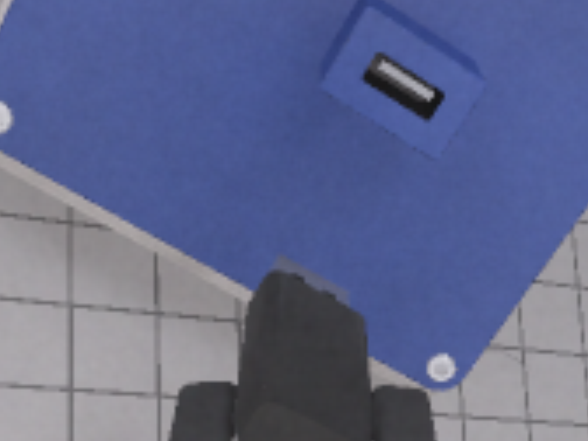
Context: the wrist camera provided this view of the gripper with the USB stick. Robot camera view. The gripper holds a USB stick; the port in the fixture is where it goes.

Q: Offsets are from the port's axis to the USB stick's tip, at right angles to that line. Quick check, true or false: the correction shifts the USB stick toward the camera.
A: True
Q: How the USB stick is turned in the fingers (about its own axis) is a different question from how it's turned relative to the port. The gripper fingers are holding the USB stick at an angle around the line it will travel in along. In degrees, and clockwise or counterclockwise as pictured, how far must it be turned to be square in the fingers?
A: 29 degrees, counterclockwise
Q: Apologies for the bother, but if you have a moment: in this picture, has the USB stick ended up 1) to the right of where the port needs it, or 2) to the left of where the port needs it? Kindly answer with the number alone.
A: 2
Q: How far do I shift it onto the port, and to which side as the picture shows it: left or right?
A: 17 mm to the right
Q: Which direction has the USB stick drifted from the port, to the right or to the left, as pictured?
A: It has drifted to the left.
